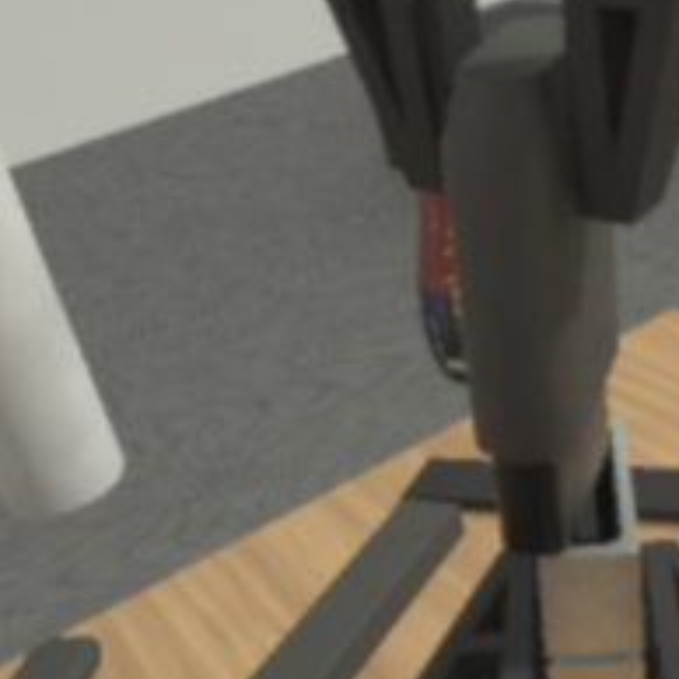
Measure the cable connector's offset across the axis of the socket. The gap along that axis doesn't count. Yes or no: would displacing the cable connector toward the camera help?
No

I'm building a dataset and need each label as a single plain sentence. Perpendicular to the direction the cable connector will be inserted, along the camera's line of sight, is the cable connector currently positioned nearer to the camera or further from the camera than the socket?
It is positioned nearer to the camera.

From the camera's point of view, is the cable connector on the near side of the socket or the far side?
The near side.

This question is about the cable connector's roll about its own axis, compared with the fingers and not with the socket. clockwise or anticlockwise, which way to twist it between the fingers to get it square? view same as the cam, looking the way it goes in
clockwise

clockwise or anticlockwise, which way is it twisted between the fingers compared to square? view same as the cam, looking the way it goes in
anticlockwise

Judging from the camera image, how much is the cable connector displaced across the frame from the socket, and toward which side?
2.6 mm toward the left

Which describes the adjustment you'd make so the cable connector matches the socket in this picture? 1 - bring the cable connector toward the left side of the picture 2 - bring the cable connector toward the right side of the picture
2

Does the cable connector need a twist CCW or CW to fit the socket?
It needs a 16° twist CCW.
